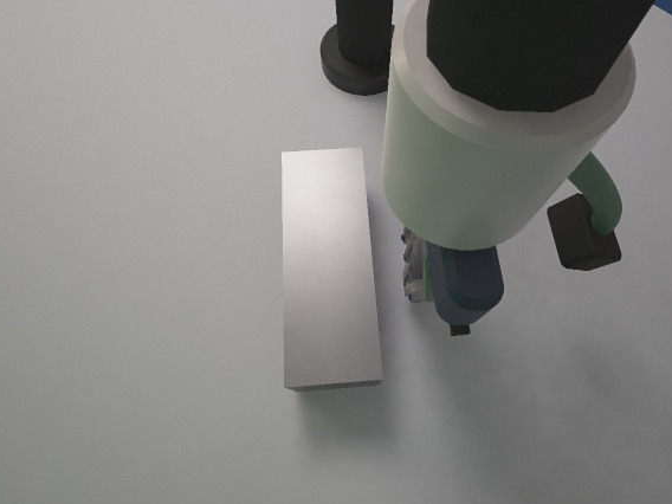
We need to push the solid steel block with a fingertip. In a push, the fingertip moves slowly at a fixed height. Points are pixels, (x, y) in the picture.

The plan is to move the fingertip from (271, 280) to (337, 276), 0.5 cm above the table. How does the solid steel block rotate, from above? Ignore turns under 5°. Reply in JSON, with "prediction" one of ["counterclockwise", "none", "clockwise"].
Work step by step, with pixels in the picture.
In the picture, it goes mostly right.
The center of mass is at (330, 267). Projected to the push's height, it's at (332, 276).
The push's line passes through the center of mass.
Pushing right, through the center of mass, slides it with almost no turn.
Answer: {"prediction": "none"}
